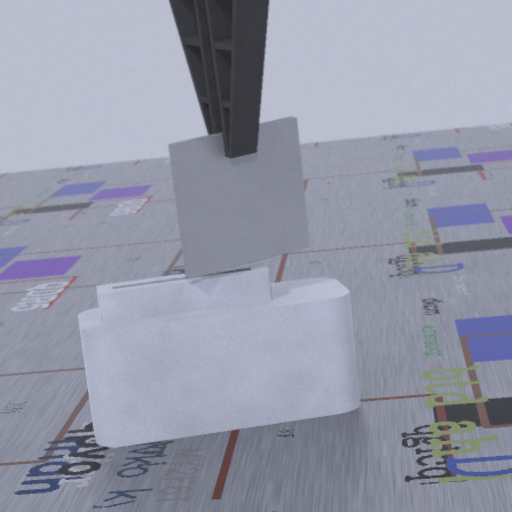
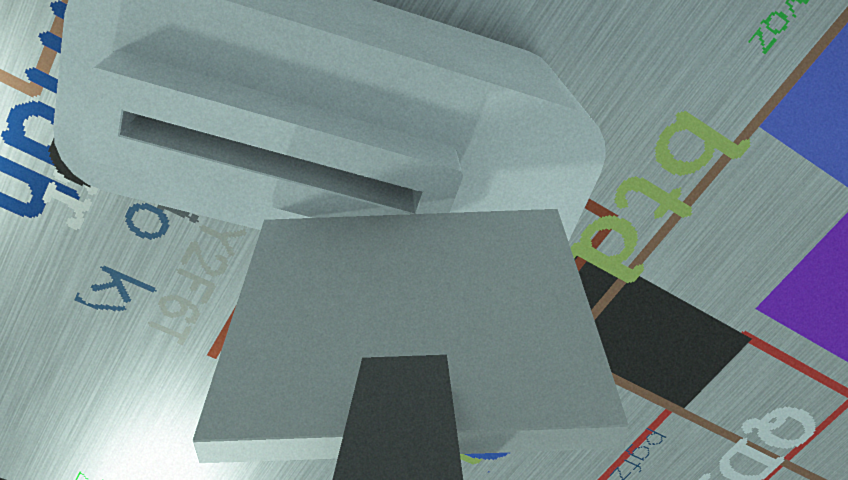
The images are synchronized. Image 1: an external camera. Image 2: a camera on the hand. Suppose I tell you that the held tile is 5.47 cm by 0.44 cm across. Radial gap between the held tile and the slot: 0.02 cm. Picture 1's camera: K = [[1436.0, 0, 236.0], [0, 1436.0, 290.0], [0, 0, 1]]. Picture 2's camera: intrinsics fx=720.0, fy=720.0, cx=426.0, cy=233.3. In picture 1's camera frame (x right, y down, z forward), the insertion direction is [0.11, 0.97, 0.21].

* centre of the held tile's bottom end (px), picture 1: (248, 261)
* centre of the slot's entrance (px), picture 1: (182, 278)
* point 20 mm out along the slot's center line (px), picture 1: (176, 228)
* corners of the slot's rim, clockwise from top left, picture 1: (112, 286), (249, 267), (251, 269), (113, 288)
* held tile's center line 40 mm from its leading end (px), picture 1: (237, 162)
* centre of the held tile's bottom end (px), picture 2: (411, 223)
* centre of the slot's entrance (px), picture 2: (276, 165)
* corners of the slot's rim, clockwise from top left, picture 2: (122, 110), (422, 192), (415, 214), (119, 135)
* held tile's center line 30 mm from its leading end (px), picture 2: (411, 327)
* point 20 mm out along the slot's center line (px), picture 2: (261, 213)
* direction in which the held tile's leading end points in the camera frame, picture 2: [-0.02, -0.54, 0.84]
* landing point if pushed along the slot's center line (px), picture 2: (410, 215)
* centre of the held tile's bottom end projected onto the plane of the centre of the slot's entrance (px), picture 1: (249, 270)
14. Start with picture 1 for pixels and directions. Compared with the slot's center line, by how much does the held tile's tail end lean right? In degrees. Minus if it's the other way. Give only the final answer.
-0.5
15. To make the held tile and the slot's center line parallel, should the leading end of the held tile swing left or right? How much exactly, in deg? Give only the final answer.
left, 0.5°
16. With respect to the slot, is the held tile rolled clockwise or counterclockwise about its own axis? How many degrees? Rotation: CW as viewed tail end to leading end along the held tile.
counterclockwise, 20.4°
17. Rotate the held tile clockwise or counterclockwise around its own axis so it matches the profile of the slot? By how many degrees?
clockwise, 20.4°
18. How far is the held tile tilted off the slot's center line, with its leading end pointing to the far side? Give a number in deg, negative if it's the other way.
5.6
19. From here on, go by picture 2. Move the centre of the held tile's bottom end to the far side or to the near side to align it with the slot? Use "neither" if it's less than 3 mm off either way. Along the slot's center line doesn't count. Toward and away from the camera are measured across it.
near side
